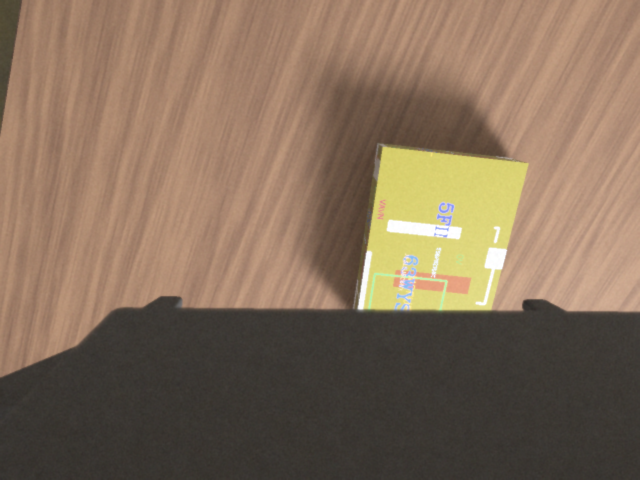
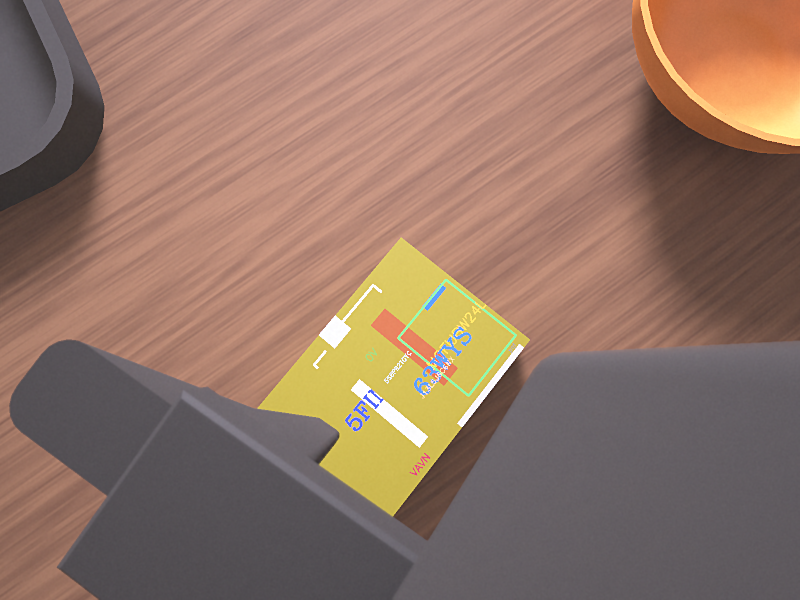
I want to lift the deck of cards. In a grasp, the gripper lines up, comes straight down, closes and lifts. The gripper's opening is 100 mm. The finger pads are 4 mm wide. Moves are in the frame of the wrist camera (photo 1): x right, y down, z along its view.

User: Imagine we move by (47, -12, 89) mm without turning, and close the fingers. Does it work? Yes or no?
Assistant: Yes

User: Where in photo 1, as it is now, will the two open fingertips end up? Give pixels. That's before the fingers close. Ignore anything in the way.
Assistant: (333, 253) and (532, 254)

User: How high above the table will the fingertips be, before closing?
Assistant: 15 mm

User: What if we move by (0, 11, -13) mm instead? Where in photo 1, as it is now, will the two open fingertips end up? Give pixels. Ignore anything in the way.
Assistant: (166, 349) and (545, 352)

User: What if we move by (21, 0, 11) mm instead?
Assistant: (260, 296) and (571, 298)

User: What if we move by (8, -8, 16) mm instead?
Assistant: (222, 270) and (523, 273)

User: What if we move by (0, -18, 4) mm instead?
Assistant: (186, 240) and (515, 243)
